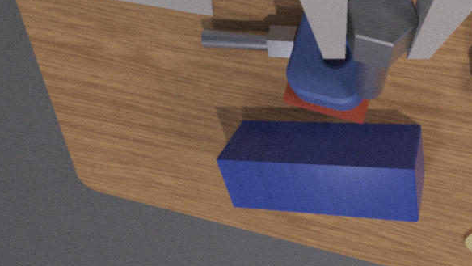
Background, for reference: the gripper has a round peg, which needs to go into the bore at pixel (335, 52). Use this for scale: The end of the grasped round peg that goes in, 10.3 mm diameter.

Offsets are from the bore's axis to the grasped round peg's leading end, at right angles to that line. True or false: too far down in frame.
True
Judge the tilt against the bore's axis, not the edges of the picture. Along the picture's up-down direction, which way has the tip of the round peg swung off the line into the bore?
Downward
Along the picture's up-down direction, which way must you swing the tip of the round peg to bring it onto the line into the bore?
Upward
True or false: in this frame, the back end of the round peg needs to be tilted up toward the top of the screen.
False
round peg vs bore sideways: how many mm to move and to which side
12.5 mm, left
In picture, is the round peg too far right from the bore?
Yes
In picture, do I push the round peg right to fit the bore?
No
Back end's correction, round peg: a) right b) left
b
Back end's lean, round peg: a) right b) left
a
